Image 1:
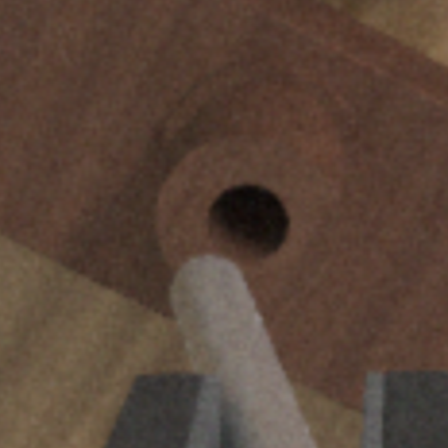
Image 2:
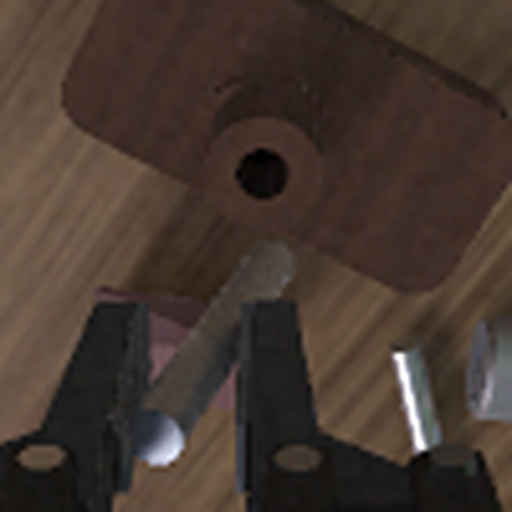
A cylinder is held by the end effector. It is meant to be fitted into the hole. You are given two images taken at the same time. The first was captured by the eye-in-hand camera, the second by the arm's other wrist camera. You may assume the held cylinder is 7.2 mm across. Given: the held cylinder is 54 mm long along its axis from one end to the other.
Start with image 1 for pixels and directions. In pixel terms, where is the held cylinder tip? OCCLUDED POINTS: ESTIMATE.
(207, 290)
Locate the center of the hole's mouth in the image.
(248, 222)
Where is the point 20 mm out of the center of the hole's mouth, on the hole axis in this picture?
(232, 293)
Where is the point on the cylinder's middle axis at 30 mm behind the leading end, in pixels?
(262, 436)
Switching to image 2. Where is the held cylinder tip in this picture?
(272, 261)
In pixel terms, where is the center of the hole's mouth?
(262, 174)
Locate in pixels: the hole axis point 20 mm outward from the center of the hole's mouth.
(262, 217)
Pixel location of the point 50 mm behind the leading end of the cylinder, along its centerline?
(163, 419)
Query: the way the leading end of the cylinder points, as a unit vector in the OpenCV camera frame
[0.26, -0.25, 0.93]
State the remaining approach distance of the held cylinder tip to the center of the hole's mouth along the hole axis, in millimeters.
28.4 mm
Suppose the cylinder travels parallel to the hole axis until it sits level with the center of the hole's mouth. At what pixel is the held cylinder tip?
(271, 196)
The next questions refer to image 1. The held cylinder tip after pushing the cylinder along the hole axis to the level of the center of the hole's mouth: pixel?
(233, 189)
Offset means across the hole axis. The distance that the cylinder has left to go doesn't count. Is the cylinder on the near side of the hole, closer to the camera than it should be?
Yes
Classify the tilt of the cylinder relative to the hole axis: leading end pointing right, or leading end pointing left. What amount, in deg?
left, 14°
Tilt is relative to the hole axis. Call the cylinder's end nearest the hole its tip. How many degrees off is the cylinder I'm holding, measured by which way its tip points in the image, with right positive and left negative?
-14°
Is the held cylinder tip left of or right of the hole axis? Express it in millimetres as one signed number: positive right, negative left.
-2.5
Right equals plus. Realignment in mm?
2.5 mm
